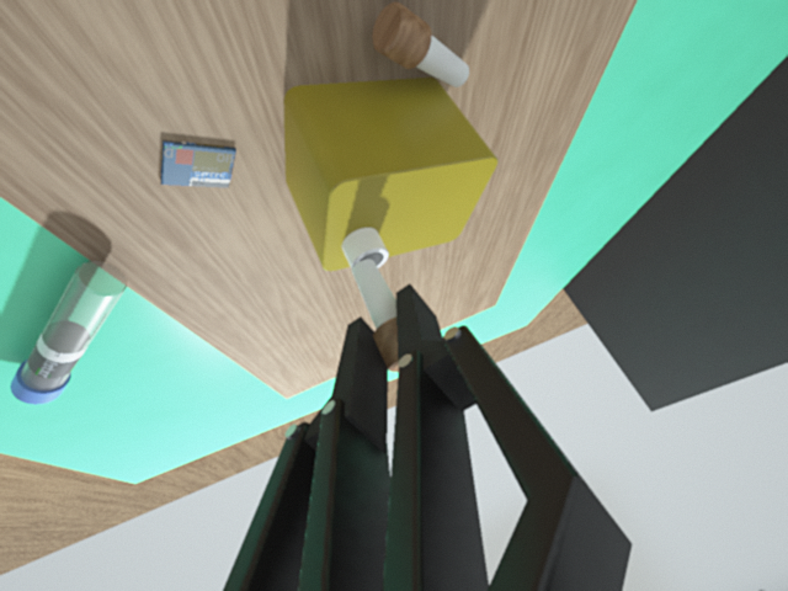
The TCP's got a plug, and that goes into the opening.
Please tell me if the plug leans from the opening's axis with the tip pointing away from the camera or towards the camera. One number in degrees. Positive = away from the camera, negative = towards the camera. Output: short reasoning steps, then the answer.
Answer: If it were straight, the plug would be seen about 60° from end-on
It's seen about 62° from end-on
Its rear end leans 62 - 60 = 2° away from the camera, so its tip points towards the camera
So: -2
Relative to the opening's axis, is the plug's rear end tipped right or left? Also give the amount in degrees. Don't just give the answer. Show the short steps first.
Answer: Tip at (362,266)
30 mm back along its center line: (392,325)
If it were straight, that would be at (391,325)
The difference has a component of 0.6 px right
At about 2.49 px/mm, that's 0.6 / 2.49 = 0.2 mm
Its rear end leans asin(0.2 / 30) = 0° that way
So: 0°
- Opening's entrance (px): (370,261)
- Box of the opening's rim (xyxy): [356, 252, 384, 270]
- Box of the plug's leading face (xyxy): [351, 259, 374, 274]
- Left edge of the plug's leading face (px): (352,272)
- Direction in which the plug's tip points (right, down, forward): [-0.42, -0.82, 0.39]
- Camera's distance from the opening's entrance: 17.4 cm
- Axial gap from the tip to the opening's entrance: 0.3 mm
